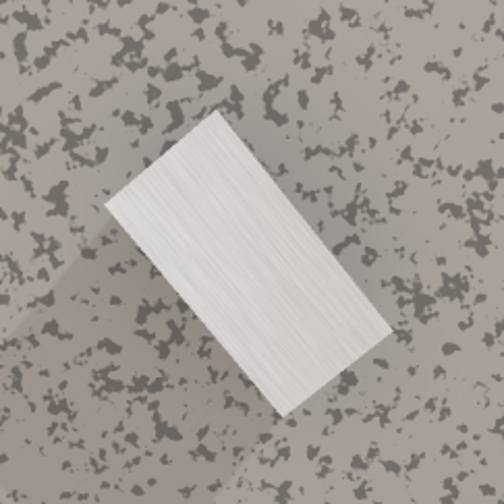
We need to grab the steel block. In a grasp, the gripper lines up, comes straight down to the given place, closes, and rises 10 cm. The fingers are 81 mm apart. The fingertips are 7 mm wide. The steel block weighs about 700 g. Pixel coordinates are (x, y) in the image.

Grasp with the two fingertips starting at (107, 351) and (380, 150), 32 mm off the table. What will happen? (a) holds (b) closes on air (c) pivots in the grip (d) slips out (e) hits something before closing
a
